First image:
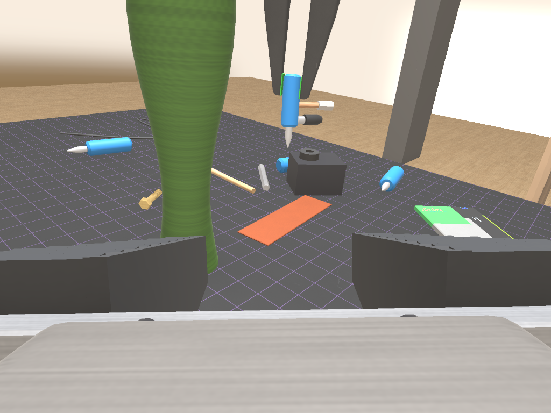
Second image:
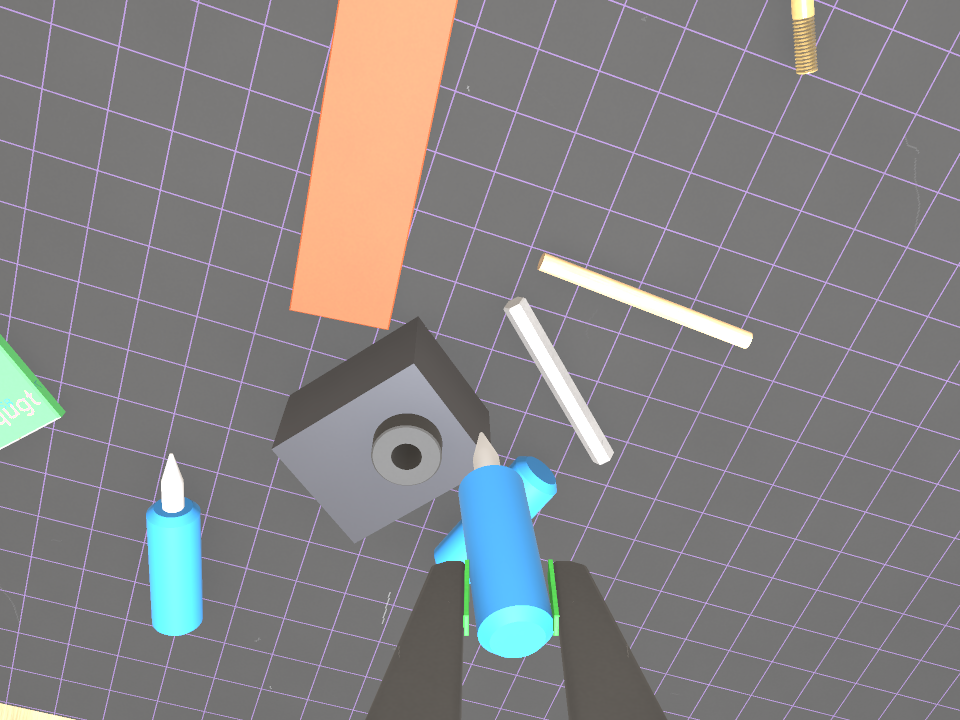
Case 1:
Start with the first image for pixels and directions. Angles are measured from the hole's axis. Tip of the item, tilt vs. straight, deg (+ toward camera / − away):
10.7°

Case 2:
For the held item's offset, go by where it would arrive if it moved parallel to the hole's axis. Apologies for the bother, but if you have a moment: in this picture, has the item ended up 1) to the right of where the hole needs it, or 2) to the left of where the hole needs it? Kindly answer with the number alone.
2

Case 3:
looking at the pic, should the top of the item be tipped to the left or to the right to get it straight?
right

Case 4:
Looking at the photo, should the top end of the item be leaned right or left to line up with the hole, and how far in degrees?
Right, 2.2°

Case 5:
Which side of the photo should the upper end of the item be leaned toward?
The right.
